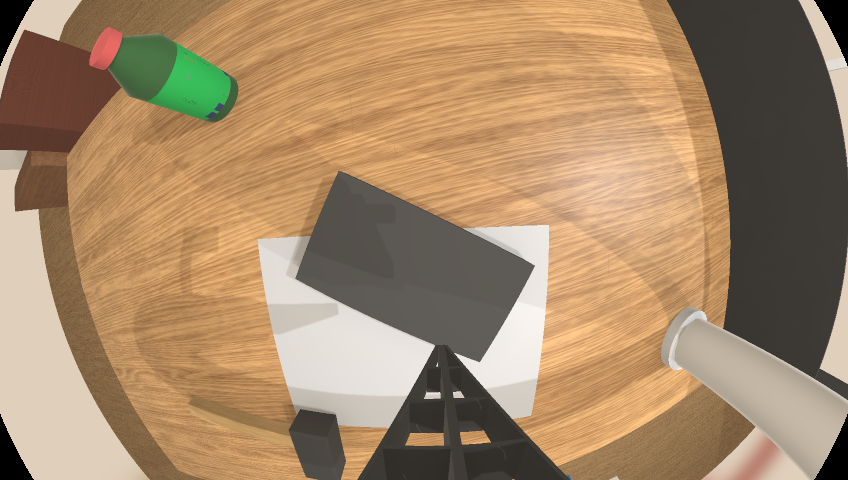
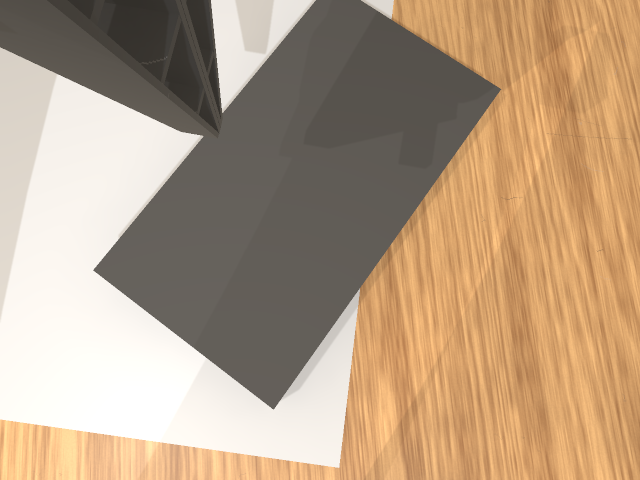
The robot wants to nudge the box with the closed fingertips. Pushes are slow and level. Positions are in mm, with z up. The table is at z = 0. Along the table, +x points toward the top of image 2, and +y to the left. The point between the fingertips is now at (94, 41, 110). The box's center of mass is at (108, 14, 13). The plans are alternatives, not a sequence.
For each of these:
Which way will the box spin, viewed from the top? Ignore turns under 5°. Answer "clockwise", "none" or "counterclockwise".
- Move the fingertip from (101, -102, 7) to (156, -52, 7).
counterclockwise
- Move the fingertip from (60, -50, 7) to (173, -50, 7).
counterclockwise
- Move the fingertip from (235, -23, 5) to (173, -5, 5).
none
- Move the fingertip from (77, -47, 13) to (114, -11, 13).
counterclockwise
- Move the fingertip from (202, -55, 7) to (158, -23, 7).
none
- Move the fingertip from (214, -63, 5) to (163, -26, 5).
none
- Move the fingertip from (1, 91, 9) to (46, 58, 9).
none
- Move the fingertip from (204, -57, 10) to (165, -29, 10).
none
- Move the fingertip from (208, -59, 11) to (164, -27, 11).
none
